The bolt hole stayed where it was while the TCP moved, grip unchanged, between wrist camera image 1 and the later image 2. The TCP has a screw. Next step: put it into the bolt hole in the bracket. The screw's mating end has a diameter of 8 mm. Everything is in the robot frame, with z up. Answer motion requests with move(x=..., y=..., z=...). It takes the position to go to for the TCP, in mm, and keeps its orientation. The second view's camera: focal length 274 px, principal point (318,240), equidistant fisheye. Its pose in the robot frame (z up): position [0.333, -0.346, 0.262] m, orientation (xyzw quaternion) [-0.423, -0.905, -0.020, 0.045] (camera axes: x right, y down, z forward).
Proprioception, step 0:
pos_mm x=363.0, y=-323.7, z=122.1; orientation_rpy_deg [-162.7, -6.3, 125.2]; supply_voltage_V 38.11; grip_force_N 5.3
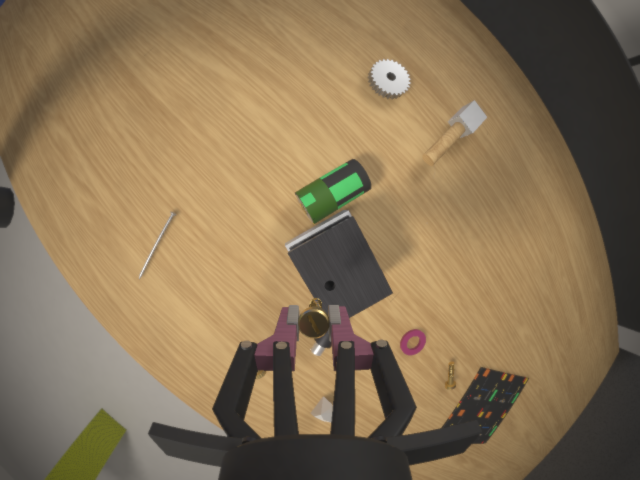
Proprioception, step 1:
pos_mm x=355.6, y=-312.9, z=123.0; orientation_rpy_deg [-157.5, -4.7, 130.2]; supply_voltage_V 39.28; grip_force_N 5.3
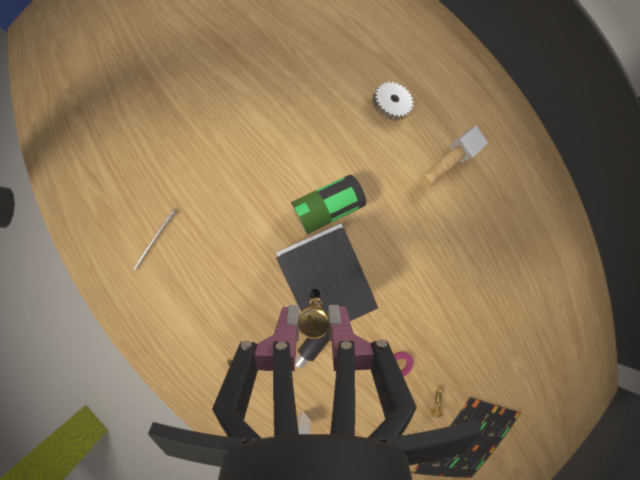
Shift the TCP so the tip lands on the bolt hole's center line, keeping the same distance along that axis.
move(x=358.3, y=-311.0, z=122.9)
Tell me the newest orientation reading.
[-157.5, -4.7, 130.2]
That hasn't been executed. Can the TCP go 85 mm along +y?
move(x=355.6, y=-227.9, z=123.0)
